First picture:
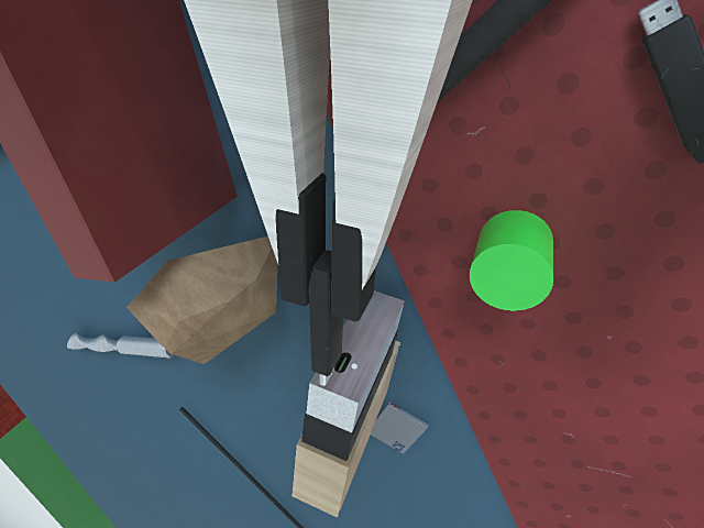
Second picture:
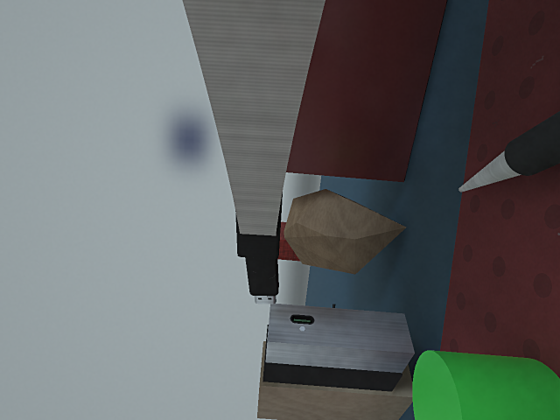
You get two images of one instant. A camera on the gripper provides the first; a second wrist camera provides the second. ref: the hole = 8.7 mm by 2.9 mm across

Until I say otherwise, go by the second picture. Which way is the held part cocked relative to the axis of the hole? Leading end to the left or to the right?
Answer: right
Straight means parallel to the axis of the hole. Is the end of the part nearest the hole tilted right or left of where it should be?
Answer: right
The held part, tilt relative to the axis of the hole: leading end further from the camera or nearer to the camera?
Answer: nearer
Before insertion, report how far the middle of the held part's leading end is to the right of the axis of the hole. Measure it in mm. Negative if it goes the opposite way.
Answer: -15.2
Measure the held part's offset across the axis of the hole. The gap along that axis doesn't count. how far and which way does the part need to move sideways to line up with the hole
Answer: 15.2 mm right
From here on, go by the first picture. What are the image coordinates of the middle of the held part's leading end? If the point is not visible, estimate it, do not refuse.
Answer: (326, 375)
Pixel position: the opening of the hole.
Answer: (343, 362)
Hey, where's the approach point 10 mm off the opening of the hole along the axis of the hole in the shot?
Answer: (346, 342)
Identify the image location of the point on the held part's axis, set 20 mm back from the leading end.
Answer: (327, 332)
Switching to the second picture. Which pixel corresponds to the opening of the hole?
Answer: (302, 319)
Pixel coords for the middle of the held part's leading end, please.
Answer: (265, 301)
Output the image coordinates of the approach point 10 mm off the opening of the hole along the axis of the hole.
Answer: (305, 304)
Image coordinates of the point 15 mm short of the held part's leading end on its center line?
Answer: (263, 275)
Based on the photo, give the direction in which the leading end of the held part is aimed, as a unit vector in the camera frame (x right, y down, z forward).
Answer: [0.03, 0.79, 0.61]
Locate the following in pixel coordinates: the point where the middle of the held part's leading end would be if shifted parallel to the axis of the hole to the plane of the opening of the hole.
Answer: (264, 315)
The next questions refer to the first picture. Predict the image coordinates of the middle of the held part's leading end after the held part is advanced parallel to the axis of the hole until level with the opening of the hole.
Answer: (324, 394)
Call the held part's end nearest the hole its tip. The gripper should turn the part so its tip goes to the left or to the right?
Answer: So the tip goes to the left.
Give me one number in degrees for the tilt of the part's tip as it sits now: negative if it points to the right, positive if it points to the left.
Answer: -5°
